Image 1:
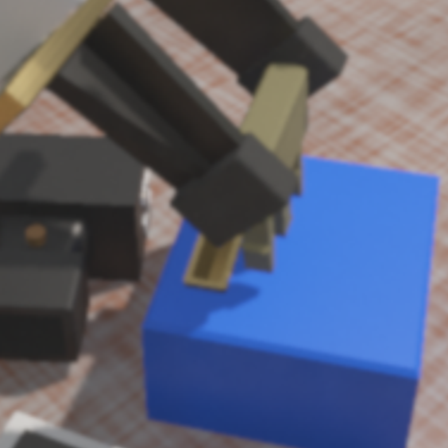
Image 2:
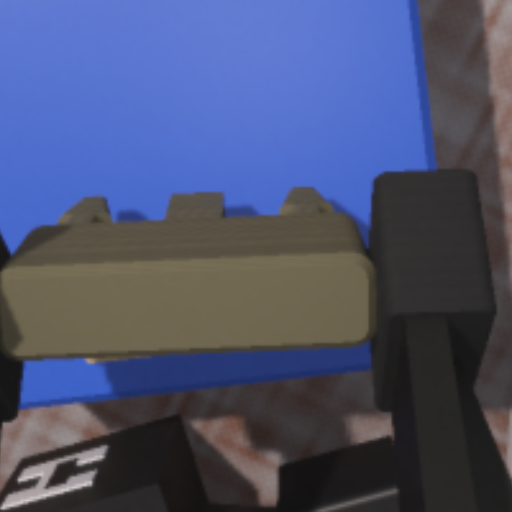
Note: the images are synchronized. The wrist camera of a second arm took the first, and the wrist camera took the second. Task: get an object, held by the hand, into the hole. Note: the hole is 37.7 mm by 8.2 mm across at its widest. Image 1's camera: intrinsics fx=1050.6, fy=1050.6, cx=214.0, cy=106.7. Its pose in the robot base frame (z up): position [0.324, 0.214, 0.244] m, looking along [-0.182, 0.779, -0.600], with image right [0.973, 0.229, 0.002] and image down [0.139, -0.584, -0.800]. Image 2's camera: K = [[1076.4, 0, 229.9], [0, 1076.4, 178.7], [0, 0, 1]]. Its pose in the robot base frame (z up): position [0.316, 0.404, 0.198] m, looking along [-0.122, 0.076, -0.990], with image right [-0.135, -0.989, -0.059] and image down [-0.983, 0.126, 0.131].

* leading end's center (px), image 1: x=275, y=227
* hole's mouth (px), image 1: x=221, y=232
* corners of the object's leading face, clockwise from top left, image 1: x=278, y=185, x=304, y=189, x=272, y=274, x=244, y=269
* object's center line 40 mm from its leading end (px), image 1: x=267, y=112
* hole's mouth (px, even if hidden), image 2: x=214, y=310
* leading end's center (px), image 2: x=199, y=217
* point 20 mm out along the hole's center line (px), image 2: x=203, y=349
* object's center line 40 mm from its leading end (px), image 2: x=184, y=308
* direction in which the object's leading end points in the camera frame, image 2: [0.01, -0.21, 0.98]
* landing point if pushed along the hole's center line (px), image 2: x=202, y=211
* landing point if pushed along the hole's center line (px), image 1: x=274, y=241
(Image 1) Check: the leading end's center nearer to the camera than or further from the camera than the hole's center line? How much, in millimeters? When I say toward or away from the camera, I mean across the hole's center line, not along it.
nearer, 3 mm
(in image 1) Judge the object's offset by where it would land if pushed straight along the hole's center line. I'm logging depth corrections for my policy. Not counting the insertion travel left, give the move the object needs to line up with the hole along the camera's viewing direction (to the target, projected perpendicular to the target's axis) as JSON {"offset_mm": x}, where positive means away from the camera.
{"offset_mm": 3}
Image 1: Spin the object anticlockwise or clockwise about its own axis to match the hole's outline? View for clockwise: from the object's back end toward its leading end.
anticlockwise
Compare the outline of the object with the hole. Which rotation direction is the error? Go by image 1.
Clockwise
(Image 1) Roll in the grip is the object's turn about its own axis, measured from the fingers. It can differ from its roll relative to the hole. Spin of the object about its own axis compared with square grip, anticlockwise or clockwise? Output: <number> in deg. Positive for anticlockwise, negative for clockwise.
0
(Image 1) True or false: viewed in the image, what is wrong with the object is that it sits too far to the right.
True
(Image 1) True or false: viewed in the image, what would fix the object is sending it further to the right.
False
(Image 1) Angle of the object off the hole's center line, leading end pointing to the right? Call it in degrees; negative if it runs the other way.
5
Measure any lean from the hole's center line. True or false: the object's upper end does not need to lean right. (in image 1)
false
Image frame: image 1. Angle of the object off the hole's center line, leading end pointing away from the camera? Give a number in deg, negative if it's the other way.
1
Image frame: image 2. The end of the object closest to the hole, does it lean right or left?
It leans left.
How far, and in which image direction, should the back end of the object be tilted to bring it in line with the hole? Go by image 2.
3° to the left
